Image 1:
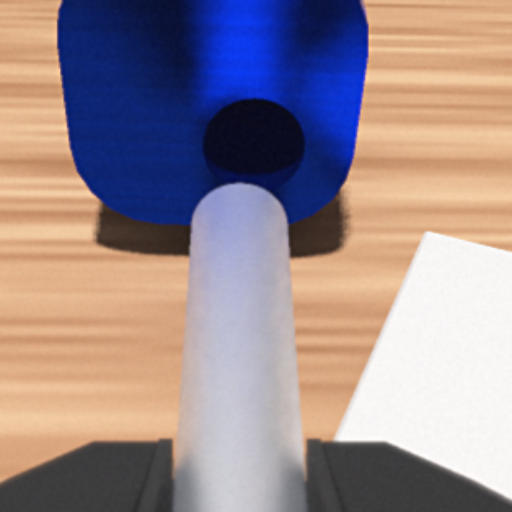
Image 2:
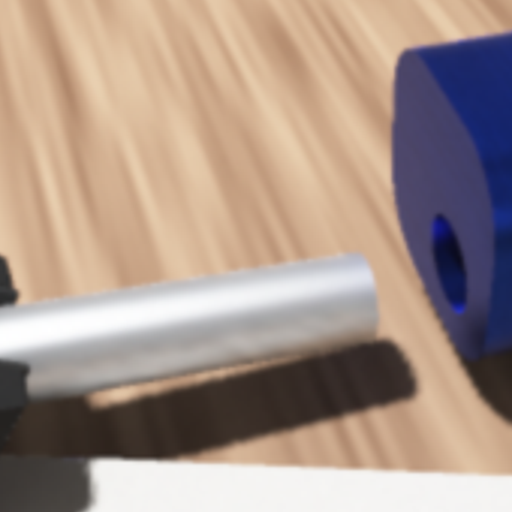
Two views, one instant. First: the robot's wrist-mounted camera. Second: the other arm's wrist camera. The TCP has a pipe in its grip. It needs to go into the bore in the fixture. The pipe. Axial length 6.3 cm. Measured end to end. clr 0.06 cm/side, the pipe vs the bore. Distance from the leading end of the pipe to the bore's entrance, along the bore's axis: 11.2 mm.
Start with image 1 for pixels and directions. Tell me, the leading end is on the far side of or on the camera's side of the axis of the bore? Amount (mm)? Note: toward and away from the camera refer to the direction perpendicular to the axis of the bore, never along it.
far side, 4.4 mm
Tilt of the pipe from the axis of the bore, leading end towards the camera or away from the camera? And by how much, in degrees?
away, 4.5 degrees
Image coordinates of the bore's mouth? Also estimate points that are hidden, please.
[253, 147]
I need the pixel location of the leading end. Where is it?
[239, 228]
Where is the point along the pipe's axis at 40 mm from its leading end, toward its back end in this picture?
[239, 449]
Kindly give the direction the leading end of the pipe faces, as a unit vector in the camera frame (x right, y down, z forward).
[0.00, -0.73, 0.69]
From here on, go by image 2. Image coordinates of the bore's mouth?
[448, 262]
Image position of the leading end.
[364, 297]
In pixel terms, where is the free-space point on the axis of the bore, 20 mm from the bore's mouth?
[302, 295]
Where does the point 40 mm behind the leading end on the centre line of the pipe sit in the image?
[52, 349]
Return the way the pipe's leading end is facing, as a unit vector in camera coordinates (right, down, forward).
[0.94, -0.12, 0.33]
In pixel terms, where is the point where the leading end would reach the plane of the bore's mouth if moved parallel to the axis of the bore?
[443, 279]
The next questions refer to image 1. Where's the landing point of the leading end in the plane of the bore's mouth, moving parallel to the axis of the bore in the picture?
[240, 178]
